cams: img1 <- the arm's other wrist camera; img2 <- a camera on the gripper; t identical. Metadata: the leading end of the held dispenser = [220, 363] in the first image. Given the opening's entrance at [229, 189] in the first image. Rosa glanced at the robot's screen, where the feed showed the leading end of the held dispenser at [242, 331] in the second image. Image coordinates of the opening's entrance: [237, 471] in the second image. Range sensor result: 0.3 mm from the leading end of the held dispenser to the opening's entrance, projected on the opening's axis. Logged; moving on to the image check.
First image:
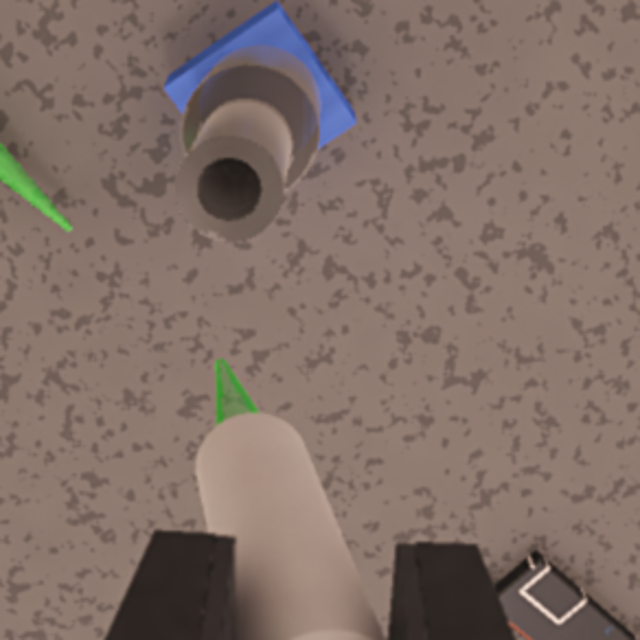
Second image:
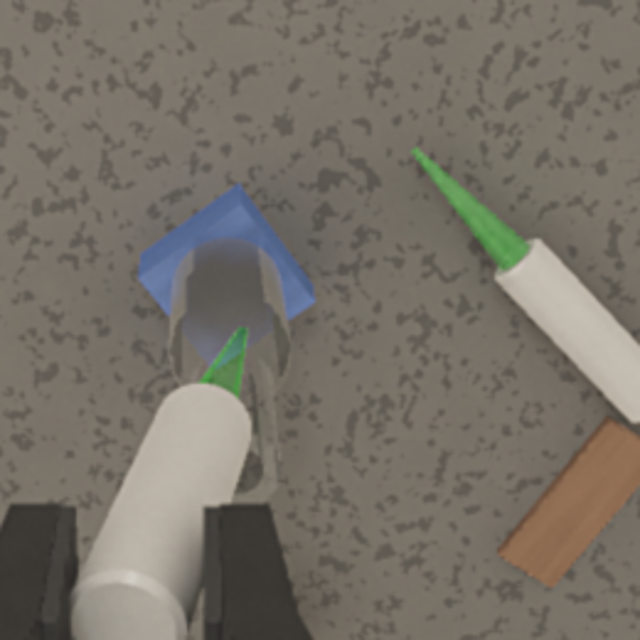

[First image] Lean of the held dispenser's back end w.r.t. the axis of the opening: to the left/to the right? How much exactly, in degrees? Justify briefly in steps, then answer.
Tip at [220, 363]
50 mm back along its center line: [265, 509]
If it were straight, that would be at [187, 509]
The difference has a component of 75.2 px to the right
At about 8.62 px/mm, that's 75.2 / 8.62 = 8.7 mm
Its back end leans asin(8.7 / 50) = 10° that way, so its tip points to the left
Answer: 10° right
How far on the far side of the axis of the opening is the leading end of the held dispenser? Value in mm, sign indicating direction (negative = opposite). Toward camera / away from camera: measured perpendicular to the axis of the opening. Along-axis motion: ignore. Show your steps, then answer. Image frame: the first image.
The first image: tip at [220, 363], opening at [229, 189]
The second image: tip at [242, 331], opening at [237, 471]
Let g be the gap along the axis, d the offset away from the first image's camera, and s the offset to the right in the first image
s ≈ 5.8 mm
In the first image it looks 25.4 mm out along the axis: 0.21 g + 0.97 d - 0.07 s = 25.4
In the second image it looks -23.6 mm out along the axis: 0.47 g - 0.84 d - 0.26 s = -23.6
Solving: g = 0.4 mm, d = 26.5 mm
Answer: 26.5
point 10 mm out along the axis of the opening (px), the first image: [223, 203]
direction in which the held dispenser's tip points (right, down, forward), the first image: [-0.17, -0.35, 0.92]
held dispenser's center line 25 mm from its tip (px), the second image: [218, 392]
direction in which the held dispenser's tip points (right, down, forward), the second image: [0.18, -0.43, 0.88]
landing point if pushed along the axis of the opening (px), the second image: [242, 330]
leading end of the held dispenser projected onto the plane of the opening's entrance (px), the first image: [221, 363]
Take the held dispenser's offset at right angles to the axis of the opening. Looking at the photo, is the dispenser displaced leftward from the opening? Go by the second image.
No
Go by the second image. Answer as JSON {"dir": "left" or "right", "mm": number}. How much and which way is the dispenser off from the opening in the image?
{"dir": "right", "mm": 2.6}
